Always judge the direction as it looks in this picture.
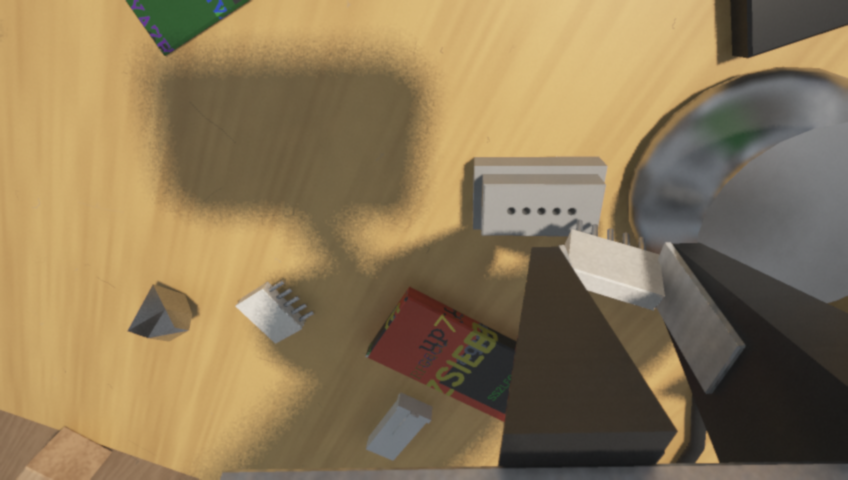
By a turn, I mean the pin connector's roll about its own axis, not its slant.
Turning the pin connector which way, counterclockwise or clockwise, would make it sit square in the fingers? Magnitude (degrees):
Counterclockwise, 9 degrees

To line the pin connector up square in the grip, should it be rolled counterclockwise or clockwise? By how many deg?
Counterclockwise, 9 degrees
